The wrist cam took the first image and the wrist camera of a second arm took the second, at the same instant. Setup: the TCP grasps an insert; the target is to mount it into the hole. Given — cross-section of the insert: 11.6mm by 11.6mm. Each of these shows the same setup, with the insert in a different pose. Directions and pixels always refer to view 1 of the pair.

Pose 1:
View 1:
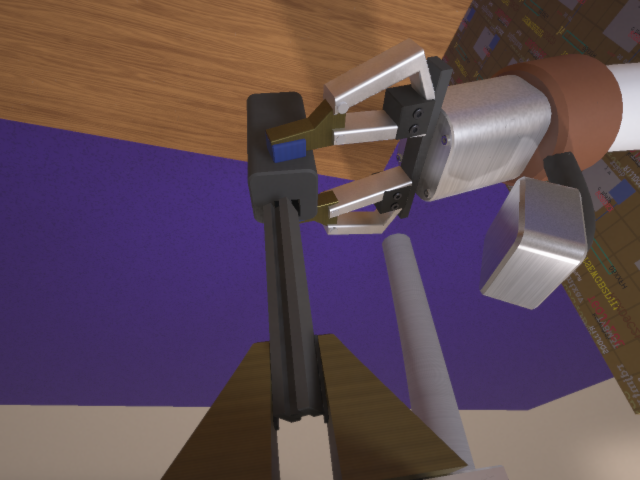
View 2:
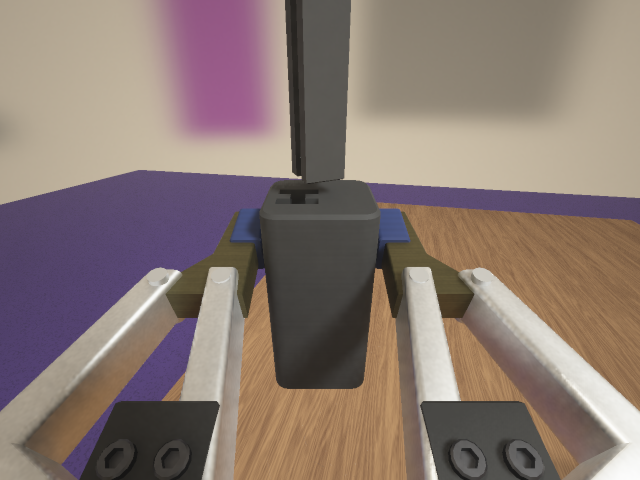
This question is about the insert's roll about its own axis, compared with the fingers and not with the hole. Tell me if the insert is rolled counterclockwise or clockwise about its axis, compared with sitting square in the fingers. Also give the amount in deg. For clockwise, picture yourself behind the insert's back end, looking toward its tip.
24° counterclockwise
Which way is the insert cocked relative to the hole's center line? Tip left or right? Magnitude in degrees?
0°
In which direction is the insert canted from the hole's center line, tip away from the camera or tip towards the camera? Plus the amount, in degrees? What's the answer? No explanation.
0°
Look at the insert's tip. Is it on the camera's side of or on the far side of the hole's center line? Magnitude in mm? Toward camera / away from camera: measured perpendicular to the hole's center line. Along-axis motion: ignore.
5.8 mm to the camera's side
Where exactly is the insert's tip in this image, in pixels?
(280, 208)
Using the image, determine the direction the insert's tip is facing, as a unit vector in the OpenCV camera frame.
[-0.13, -0.77, 0.62]
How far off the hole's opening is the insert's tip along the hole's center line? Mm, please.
4.9 mm

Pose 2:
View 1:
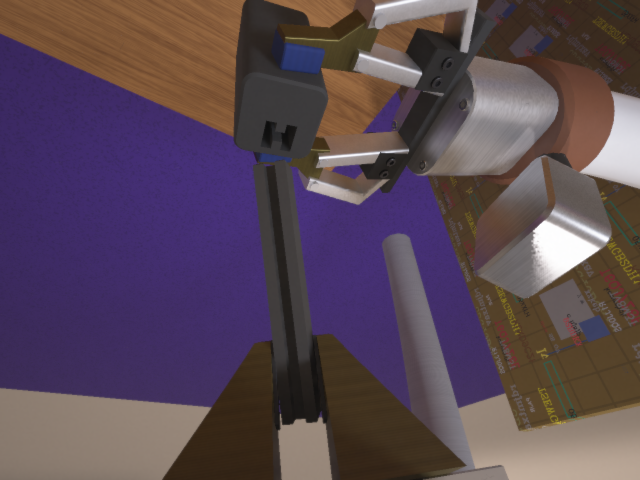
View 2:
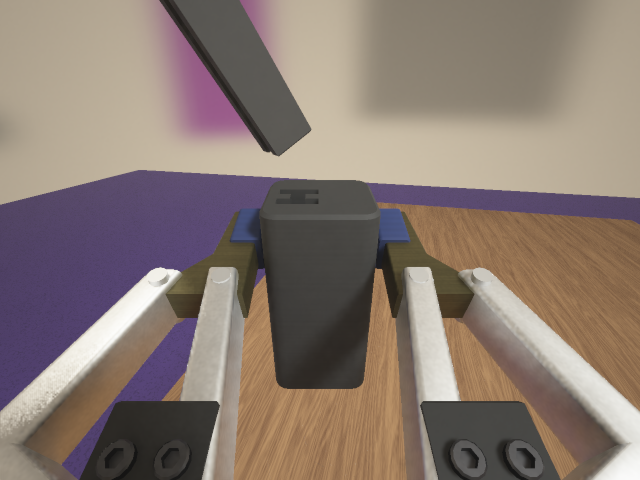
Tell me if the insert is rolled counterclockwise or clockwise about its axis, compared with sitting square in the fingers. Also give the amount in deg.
12° counterclockwise
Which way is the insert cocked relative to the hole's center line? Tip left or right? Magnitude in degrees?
2° left
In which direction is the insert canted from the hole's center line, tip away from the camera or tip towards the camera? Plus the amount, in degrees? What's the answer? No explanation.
30° towards
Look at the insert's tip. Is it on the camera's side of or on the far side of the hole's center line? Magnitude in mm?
1.9 mm to the far side
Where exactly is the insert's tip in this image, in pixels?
(272, 166)
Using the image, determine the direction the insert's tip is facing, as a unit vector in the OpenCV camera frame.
[-0.13, -0.98, 0.12]
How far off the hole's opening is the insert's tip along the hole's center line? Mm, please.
15.0 mm
